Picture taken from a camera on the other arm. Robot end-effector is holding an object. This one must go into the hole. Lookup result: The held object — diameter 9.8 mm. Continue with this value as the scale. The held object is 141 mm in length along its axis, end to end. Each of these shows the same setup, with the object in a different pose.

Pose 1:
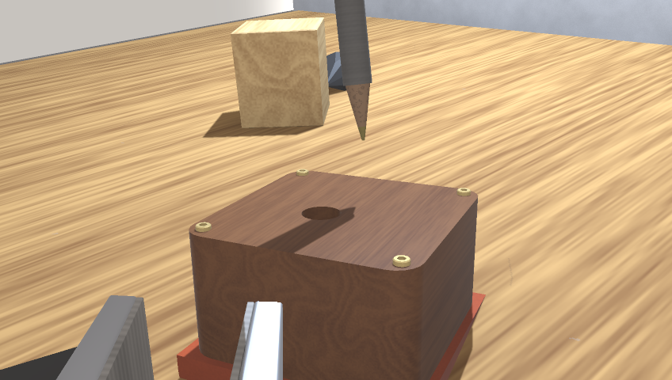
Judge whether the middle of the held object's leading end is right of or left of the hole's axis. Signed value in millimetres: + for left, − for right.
-14.2
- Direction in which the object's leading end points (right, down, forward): [0.11, 0.98, 0.17]

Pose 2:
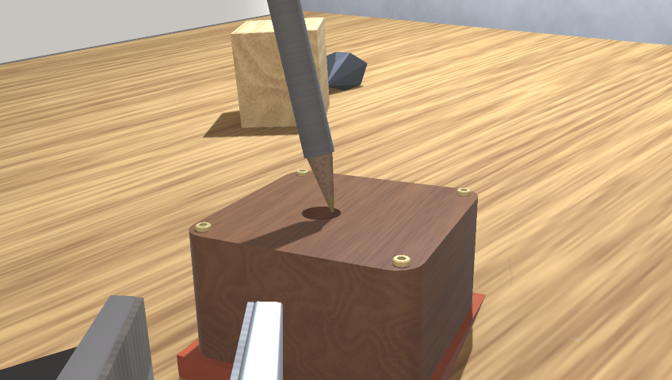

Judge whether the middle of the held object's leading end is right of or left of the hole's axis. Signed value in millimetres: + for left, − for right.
-3.7
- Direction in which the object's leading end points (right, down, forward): [0.22, 0.96, 0.17]

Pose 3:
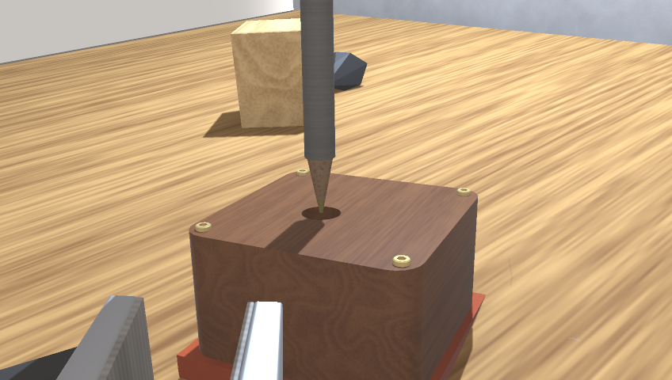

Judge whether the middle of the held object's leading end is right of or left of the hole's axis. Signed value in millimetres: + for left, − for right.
0.0
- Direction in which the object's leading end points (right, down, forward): [0.01, 0.95, 0.30]

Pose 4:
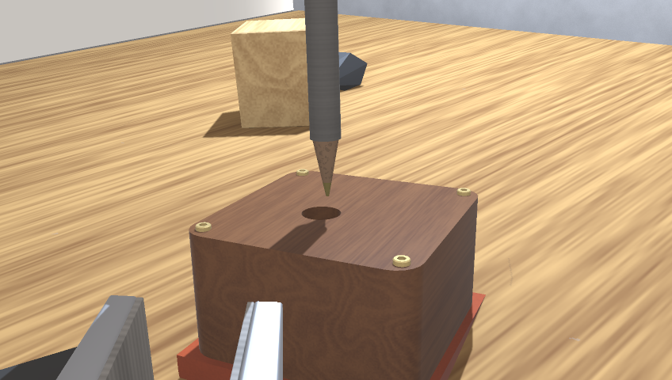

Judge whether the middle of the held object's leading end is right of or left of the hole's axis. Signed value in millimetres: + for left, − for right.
-2.2
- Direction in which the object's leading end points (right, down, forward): [0.03, 0.96, 0.29]

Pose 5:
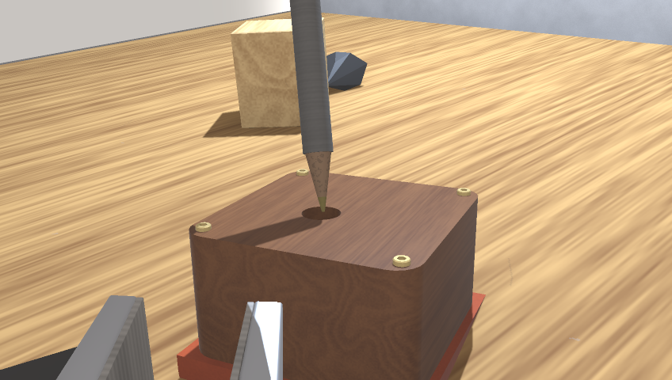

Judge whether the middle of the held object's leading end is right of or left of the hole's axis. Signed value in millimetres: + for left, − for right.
-0.7
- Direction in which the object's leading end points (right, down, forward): [0.09, 1.00, -0.02]

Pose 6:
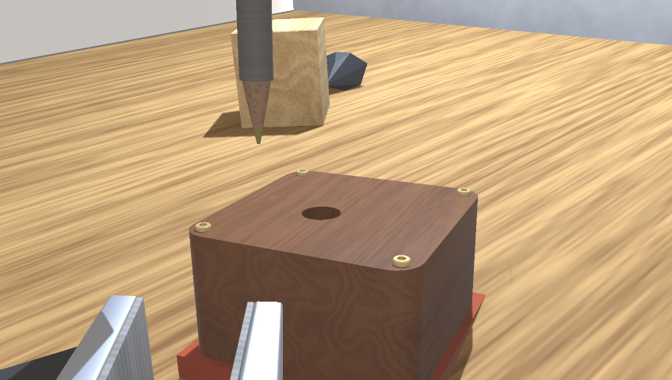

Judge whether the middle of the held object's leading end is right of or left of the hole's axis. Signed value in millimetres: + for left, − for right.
18.5
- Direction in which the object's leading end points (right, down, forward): [0.00, 0.95, 0.30]

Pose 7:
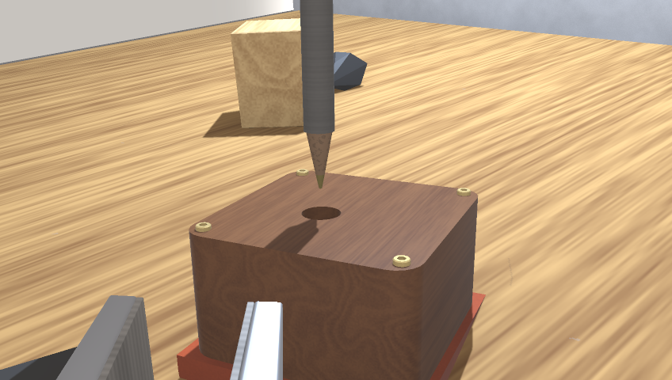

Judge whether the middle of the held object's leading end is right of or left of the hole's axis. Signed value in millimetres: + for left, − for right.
0.1
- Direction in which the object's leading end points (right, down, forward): [0.01, 0.95, 0.30]

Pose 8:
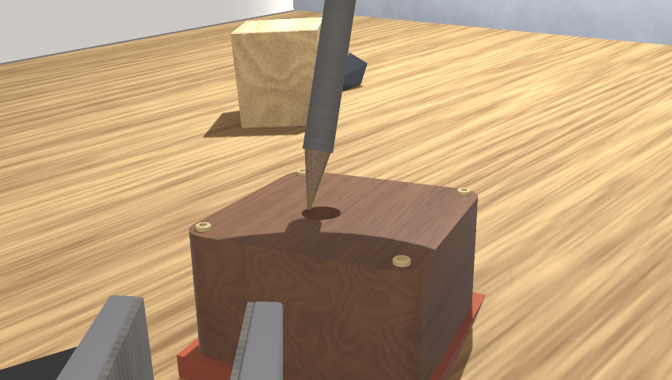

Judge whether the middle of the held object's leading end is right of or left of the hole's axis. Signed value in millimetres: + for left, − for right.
3.9
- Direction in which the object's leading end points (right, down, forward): [-0.15, 0.99, 0.03]
